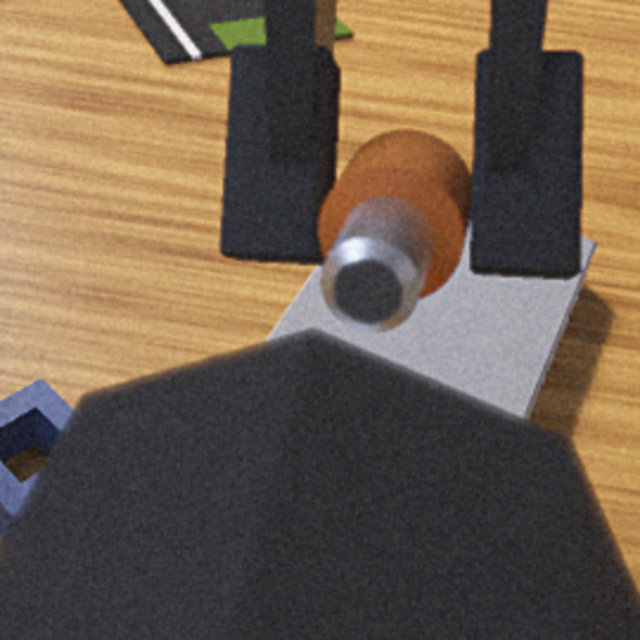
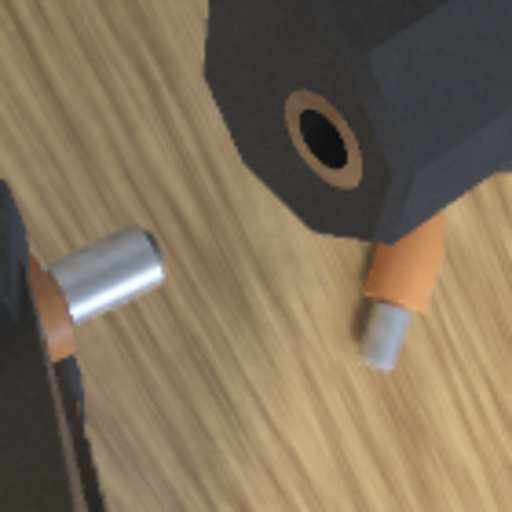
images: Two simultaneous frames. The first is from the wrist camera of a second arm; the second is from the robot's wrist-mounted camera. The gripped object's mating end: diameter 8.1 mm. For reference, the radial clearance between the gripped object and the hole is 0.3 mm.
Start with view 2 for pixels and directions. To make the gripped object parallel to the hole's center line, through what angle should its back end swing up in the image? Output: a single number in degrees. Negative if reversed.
-7

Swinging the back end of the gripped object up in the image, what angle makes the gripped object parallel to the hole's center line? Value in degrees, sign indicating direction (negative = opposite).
-7

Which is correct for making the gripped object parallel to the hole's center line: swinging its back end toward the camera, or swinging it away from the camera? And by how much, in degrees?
toward, 5°

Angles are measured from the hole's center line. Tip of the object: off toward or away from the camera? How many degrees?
Toward, 5°
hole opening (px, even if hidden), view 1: [319, 509]
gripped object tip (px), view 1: [367, 291]
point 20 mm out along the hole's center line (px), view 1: [356, 336]
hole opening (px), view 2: [323, 139]
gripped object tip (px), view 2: [154, 250]
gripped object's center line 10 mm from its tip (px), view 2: [79, 286]
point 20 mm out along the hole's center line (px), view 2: [197, 222]
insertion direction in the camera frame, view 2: [0.80, -0.52, 0.29]
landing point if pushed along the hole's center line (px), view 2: [323, 139]
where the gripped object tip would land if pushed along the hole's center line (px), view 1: [321, 508]

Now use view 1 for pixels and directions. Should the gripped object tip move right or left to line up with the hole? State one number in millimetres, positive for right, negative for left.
-0.1

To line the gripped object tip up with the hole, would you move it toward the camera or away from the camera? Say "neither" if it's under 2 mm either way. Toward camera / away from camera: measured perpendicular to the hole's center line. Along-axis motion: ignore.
neither
